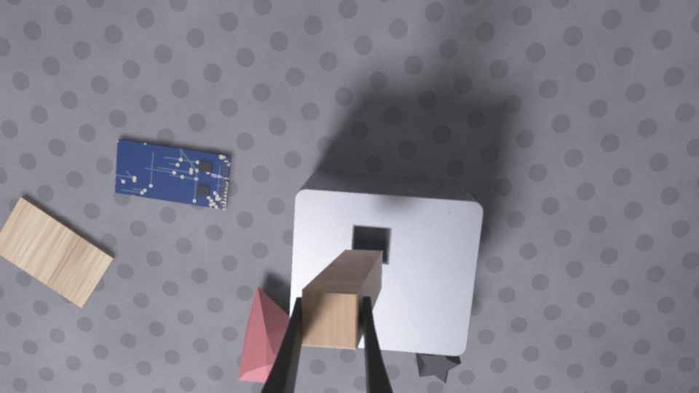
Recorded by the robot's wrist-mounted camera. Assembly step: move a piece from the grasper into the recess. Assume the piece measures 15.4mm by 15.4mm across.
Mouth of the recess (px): (371,244)
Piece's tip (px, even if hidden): (363,268)
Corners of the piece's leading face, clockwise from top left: (346,250), (381,251), (380,286), (346,284)
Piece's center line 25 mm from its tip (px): (354,281)
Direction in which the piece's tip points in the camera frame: [0.16, -0.05, 0.99]
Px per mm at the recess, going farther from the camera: 2.1
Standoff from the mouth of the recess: 27 mm
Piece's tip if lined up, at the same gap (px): (370,263)
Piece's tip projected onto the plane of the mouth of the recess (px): (364,248)
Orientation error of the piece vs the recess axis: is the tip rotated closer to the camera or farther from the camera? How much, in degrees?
9 deg farther
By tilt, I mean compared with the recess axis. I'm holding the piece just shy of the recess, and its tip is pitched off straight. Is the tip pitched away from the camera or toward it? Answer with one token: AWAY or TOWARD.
AWAY
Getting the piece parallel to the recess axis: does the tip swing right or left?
Left
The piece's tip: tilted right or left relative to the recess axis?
Right
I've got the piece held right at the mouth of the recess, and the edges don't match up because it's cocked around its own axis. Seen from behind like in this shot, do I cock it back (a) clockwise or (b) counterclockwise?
a
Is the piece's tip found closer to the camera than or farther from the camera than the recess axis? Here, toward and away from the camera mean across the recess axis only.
Farther
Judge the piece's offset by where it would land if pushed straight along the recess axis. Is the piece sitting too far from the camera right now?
Yes
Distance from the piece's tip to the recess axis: 3 mm
